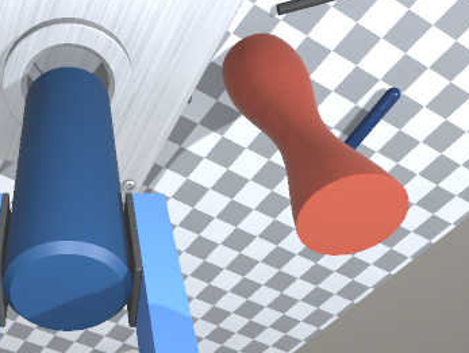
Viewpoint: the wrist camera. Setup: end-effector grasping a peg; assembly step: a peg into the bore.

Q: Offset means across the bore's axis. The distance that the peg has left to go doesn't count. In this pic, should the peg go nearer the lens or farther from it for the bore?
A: Nearer
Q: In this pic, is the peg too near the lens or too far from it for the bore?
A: Too far
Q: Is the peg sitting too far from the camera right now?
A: Yes
